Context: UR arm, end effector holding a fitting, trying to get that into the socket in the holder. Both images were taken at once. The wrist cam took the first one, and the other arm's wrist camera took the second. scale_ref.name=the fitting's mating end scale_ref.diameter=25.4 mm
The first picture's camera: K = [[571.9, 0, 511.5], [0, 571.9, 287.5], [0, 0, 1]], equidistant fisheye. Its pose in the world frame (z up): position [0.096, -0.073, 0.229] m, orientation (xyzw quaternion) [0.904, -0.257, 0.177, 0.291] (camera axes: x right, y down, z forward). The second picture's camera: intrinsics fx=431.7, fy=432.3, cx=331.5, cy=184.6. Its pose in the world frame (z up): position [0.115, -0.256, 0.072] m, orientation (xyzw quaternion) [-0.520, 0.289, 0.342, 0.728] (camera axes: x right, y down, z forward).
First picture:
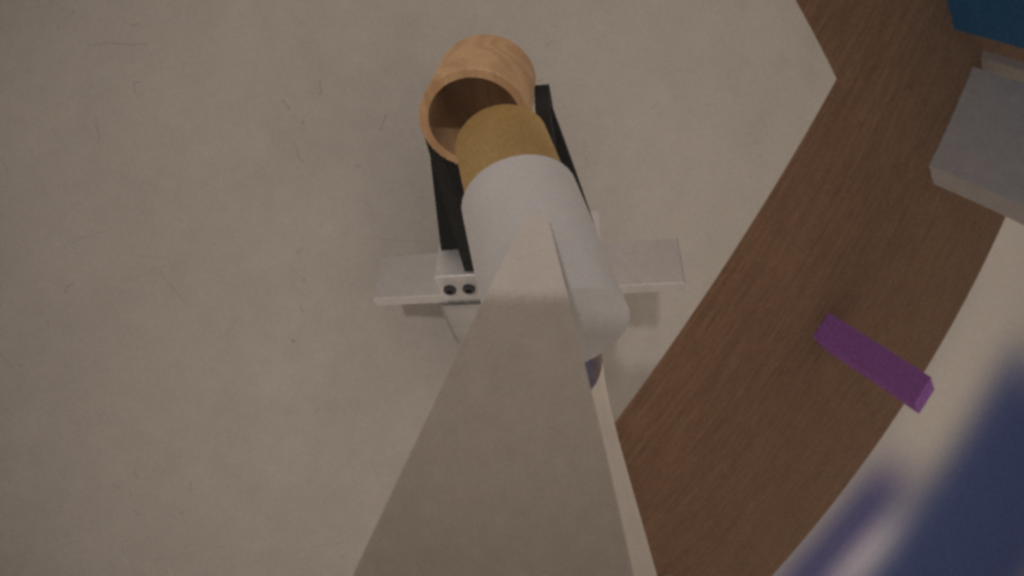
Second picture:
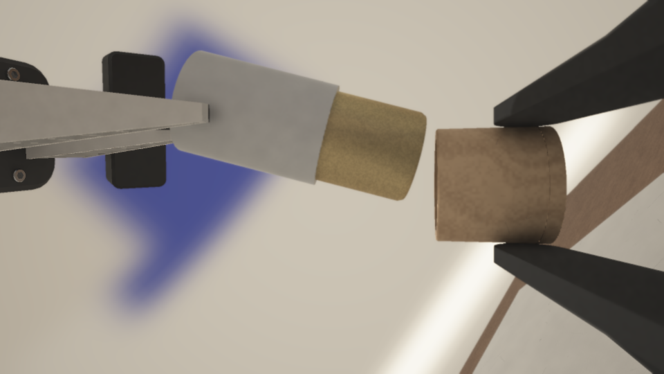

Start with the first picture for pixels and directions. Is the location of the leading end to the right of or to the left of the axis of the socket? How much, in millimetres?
Right, 9 mm
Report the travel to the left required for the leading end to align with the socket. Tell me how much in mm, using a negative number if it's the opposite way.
9
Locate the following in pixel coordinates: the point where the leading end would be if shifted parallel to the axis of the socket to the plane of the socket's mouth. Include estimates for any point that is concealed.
(503, 130)
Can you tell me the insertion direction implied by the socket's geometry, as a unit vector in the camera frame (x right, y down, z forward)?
[0.08, -0.68, 0.73]
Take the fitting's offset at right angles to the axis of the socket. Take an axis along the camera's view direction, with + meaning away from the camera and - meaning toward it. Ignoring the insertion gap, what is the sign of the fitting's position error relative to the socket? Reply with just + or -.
+
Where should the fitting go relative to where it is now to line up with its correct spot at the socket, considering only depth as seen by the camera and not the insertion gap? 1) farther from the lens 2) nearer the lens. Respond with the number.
2
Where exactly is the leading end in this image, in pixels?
(501, 141)
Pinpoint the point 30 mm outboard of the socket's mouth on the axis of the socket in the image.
(457, 176)
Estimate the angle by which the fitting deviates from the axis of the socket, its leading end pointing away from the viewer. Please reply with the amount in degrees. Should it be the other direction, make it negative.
-4
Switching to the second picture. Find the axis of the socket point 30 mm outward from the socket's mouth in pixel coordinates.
(333, 185)
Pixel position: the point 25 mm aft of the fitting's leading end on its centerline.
(326, 135)
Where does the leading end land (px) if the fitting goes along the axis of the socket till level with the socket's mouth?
(436, 157)
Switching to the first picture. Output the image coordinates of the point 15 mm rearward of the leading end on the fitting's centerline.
(512, 175)
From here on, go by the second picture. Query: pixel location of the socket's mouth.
(435, 185)
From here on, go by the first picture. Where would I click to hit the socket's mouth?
(474, 120)
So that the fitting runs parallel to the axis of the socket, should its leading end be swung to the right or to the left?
Right
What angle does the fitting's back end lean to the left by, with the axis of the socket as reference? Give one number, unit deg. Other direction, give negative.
-17
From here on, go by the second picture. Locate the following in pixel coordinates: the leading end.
(413, 158)
